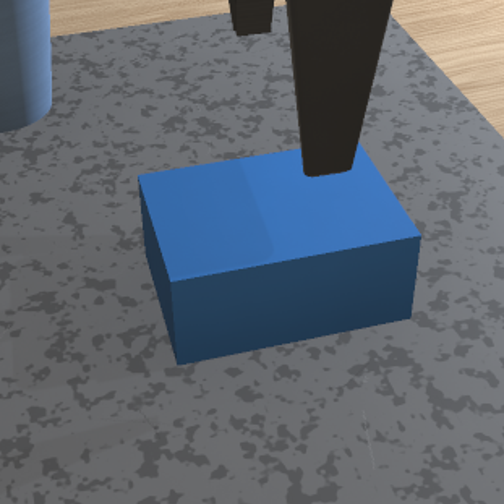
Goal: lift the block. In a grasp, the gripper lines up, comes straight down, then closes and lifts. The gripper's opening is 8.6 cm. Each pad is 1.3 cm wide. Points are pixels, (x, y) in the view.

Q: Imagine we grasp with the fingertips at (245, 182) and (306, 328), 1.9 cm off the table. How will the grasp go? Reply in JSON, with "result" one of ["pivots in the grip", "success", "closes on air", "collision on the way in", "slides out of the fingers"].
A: {"result": "success"}
